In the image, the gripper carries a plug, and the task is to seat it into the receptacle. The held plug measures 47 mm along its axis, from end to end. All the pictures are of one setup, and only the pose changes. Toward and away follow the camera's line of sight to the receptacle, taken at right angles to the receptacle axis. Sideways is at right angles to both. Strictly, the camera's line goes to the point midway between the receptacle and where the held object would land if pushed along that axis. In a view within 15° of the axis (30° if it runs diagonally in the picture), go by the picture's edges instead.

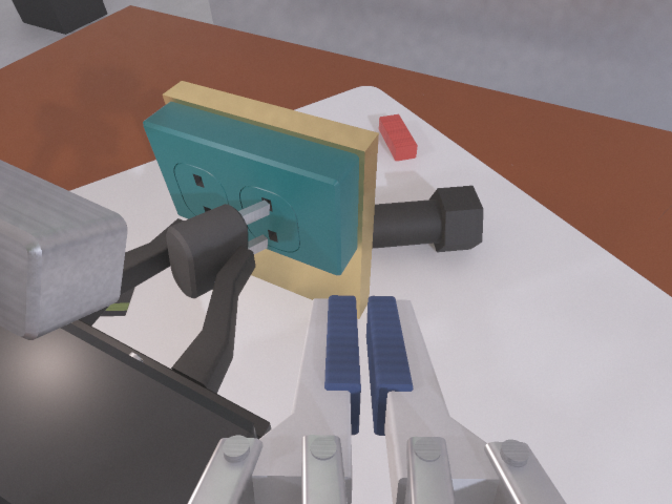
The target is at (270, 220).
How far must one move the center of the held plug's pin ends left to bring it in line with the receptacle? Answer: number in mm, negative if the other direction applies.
-0.2
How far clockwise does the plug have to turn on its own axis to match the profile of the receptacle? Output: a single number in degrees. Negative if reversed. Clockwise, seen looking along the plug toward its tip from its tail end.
-5
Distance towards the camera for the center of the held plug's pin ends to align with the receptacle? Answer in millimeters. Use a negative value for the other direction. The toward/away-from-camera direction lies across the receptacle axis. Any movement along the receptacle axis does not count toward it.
-0.3

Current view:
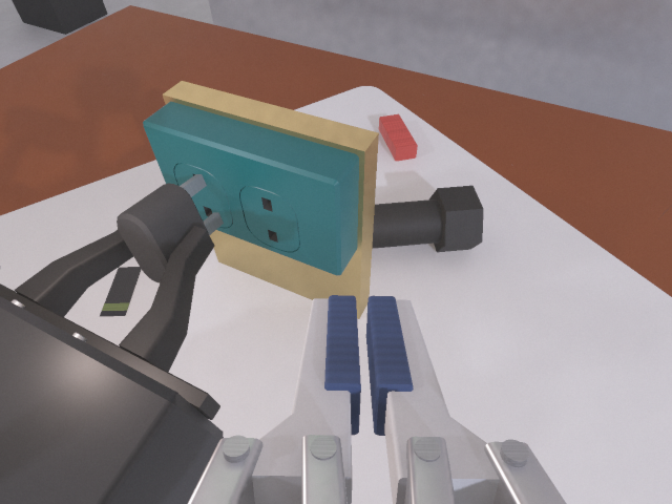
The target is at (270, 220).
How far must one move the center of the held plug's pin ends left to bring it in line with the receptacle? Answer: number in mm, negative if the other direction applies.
-28.8
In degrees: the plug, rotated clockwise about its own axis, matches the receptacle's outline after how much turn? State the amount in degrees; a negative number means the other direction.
19

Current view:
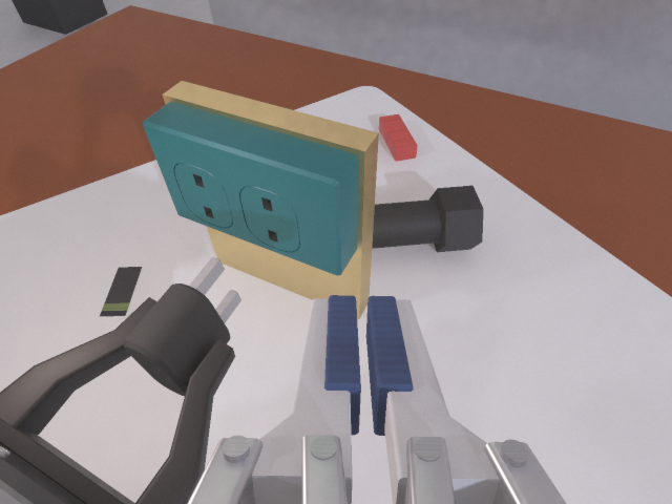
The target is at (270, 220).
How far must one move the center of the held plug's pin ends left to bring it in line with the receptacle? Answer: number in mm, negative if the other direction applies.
2.1
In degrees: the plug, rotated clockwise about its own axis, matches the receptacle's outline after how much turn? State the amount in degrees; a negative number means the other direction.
8
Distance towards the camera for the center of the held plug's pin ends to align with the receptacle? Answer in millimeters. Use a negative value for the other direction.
-5.8

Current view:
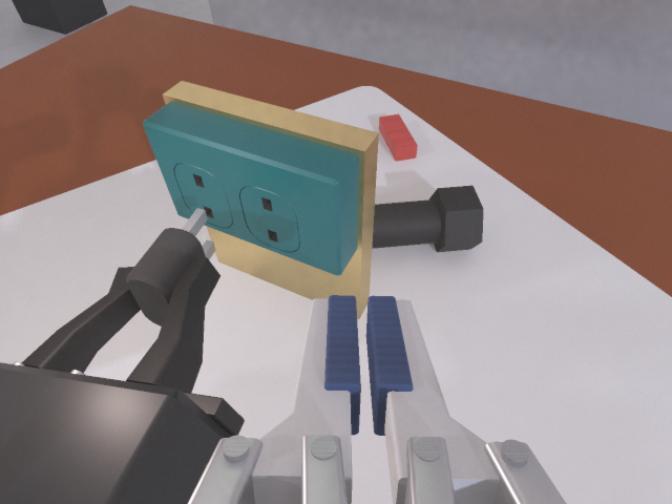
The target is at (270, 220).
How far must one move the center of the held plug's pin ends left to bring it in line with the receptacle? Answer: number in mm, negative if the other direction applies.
-19.9
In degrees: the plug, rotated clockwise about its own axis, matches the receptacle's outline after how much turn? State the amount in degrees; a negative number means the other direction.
-2
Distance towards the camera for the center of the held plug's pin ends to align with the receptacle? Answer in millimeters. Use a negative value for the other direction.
14.6

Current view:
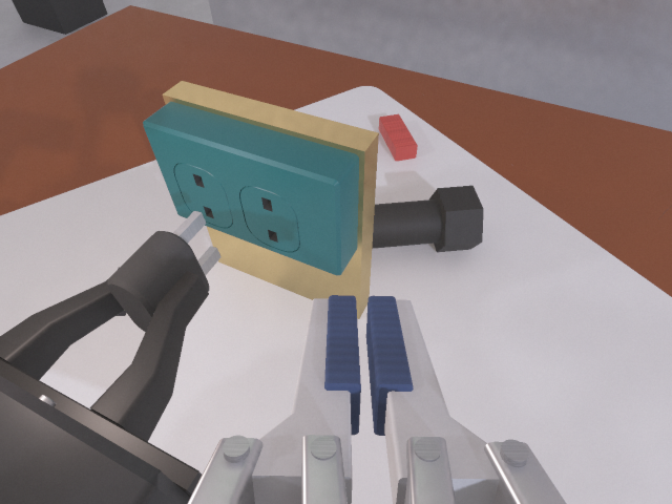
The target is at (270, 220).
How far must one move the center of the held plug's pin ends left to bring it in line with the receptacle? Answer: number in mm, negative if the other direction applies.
-17.3
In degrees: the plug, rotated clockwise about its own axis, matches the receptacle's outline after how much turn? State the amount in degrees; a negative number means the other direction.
6

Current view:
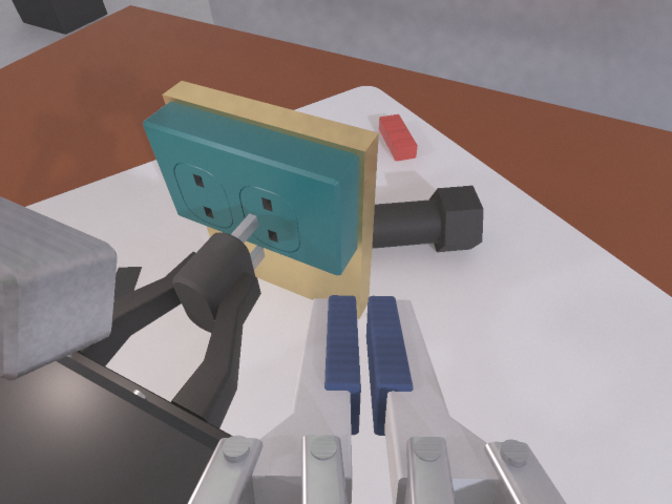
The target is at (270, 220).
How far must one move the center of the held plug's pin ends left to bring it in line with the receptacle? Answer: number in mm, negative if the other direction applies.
0.0
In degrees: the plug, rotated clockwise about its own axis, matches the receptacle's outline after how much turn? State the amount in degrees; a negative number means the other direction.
0
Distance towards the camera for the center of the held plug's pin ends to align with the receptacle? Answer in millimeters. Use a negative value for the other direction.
0.0

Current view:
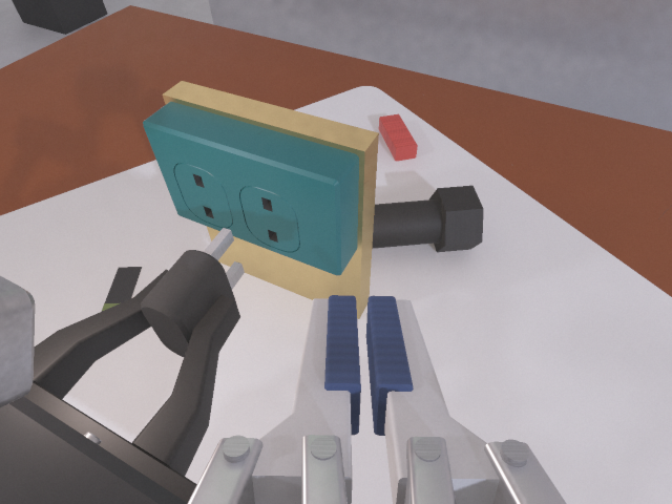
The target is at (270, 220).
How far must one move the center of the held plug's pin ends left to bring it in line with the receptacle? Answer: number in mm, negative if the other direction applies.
-3.7
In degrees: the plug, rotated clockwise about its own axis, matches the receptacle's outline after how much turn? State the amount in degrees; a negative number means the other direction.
2
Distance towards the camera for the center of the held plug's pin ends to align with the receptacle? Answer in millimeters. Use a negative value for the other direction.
-4.8

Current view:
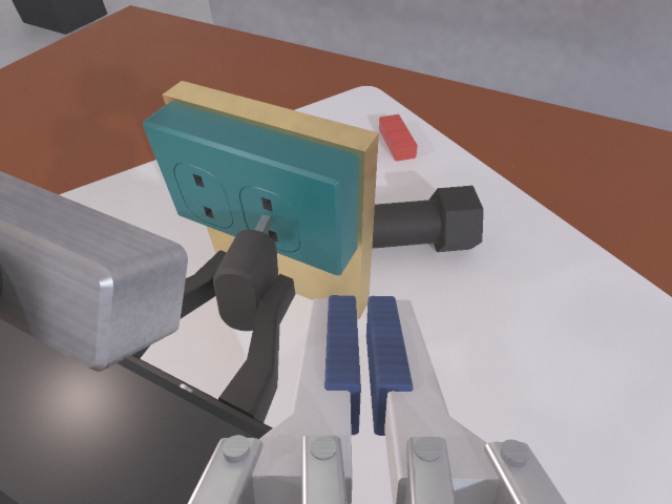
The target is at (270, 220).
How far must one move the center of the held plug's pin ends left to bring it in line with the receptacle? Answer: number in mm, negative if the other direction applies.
4.6
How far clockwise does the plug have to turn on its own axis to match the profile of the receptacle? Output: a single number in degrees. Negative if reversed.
0
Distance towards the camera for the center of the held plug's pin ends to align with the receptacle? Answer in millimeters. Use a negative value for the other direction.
8.7
